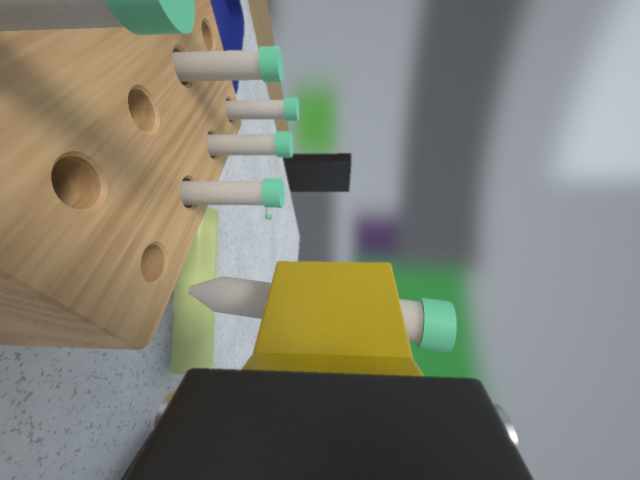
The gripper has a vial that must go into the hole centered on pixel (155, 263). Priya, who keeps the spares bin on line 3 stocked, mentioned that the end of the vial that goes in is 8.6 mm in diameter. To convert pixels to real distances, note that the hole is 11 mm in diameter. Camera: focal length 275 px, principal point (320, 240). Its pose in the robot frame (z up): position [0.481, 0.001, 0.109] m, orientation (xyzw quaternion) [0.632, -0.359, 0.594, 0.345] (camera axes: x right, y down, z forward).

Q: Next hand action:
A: Tilt the vial's rear end 6° up in the image and 6° away from the camera, pivoting on its tip. Shift the vial 7.0 mm up in the image and 11.1 mm away from the camera. Then slide it straight in.

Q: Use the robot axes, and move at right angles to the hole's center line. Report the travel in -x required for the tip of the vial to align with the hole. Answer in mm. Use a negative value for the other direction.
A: -10.7

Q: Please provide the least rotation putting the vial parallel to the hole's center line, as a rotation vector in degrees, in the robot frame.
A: [3, 8, 0]
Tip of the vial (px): (191, 289)
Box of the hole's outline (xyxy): [142, 244, 167, 281]
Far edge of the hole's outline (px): (167, 263)
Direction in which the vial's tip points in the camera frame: [-0.98, -0.10, 0.17]
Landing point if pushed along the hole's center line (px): (124, 288)
